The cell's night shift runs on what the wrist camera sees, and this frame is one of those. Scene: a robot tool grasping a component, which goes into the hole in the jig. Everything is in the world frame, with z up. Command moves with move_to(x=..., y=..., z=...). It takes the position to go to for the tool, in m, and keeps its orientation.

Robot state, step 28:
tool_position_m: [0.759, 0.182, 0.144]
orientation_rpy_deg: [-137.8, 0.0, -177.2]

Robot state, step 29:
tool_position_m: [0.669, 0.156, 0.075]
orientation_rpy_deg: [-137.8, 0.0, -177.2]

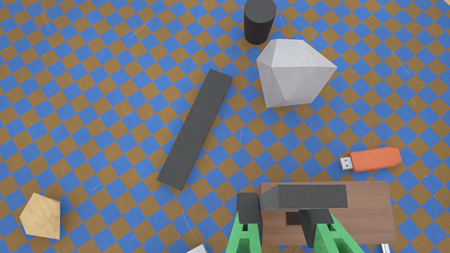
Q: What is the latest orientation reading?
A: [-137.8, 0.0, -177.2]
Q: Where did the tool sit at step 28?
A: [0.759, 0.182, 0.144]
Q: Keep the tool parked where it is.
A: move_to(x=0.669, y=0.156, z=0.075)
